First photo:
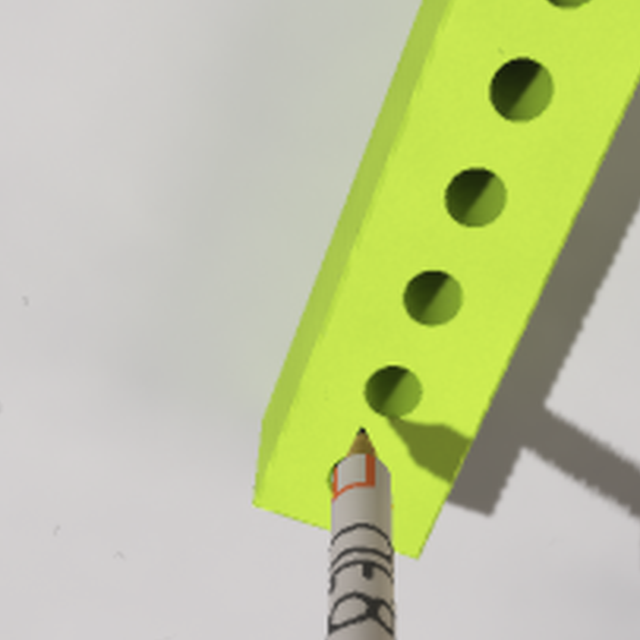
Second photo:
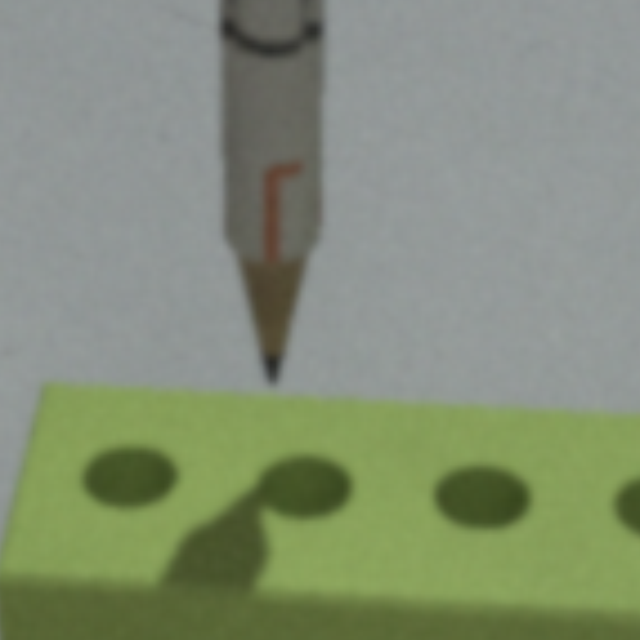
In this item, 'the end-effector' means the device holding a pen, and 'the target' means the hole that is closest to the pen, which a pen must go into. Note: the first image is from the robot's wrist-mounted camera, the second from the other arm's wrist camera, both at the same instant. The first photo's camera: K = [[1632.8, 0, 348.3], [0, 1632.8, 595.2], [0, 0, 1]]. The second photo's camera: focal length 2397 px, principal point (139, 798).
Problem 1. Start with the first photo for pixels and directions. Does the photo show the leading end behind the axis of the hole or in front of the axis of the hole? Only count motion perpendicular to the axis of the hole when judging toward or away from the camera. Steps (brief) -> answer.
The first photo: leading end at (362, 428), hole at (393, 392)
The second photo: leading end at (272, 382), hole at (304, 485)
Let g be the gap along the axis, d the offset away from the first photo's camera, and s the offset to the right in the first photo
s ≈ -4.7 mm
In the first photo it looks 5.0 mm out along the axis: 0.43 g + 0.9 d + 0.02 s = 5.0
In the second photo it looks 9.2 mm out along the axis: 0.76 g - 0.19 d - 0.63 s = 9.2
Solving: g = 8.6 mm, d = 1.6 mm
So: Behind
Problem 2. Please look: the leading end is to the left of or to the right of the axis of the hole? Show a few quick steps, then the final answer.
Leading end at (362, 428), hole at (393, 392)
Gap along the axis ≈ 8.6 mm
Pushed straight in, it lands at (362, 403)
Its miss has a component of 31.4 px to the left
Scale that way ≈ 6.64 px/mm
Offset = 31.4 / 6.64 = 4.7 mm
So: Left
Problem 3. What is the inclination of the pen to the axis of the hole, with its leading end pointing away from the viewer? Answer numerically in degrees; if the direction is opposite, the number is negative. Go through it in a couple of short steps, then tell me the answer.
If it were straight, the pen would be seen about 27° from end-on
It's seen about 27° from end-on
Its rear end leans 27 - 27 = 0°
So: 0
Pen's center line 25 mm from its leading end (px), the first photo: (361, 512)
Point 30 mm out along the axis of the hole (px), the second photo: (307, 205)
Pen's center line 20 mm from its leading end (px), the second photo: (272, 191)
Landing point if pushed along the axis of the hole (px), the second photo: (272, 456)
